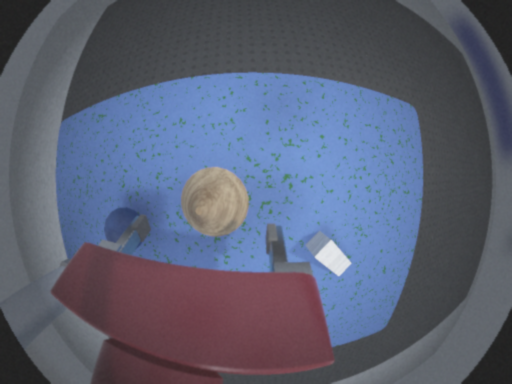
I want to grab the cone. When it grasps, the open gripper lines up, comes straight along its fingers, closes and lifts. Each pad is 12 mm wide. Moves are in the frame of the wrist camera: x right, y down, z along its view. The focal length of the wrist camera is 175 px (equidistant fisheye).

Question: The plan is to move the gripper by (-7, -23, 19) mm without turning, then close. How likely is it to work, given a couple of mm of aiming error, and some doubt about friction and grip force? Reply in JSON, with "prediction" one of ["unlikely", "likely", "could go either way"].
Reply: {"prediction": "could go either way"}
